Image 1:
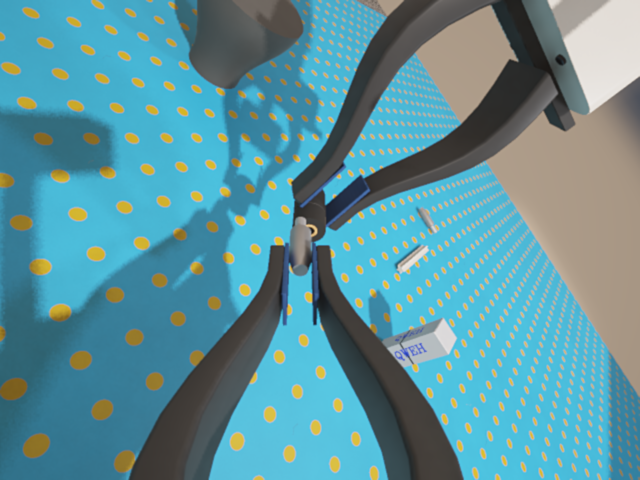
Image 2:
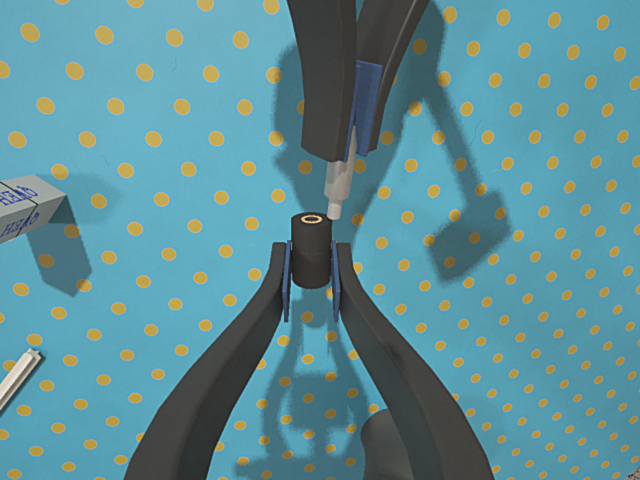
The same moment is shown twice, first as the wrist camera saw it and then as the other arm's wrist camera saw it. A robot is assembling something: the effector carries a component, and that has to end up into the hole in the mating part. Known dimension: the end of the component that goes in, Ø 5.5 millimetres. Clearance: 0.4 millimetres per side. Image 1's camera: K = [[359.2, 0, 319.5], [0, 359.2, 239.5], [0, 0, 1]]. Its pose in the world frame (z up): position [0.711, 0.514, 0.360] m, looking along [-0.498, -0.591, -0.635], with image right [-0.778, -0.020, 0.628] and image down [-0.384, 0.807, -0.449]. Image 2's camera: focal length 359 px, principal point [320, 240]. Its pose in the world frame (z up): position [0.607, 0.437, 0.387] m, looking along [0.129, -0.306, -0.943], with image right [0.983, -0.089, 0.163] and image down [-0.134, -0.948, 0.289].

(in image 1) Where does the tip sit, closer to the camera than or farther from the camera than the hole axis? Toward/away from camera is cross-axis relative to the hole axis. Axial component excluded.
Closer
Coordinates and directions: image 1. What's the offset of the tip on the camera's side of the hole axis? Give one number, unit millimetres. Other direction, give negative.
8.4
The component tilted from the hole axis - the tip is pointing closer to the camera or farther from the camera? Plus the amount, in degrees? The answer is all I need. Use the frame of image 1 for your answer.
Farther, 9°
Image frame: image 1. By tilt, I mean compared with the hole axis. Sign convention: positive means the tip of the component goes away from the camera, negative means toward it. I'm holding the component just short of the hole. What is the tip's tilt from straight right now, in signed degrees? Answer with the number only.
9
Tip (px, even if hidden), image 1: [300, 220]
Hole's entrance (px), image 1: [308, 230]
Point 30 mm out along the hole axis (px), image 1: [307, 275]
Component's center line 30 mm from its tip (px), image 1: [300, 258]
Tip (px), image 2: [333, 218]
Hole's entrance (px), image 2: [311, 219]
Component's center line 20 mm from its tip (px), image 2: [339, 173]
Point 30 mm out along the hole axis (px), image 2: [311, 147]
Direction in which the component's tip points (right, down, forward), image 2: [-0.10, 0.84, 0.53]
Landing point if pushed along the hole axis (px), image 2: [333, 221]
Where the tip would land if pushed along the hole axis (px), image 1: [300, 218]
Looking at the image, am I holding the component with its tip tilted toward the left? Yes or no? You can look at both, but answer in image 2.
Yes
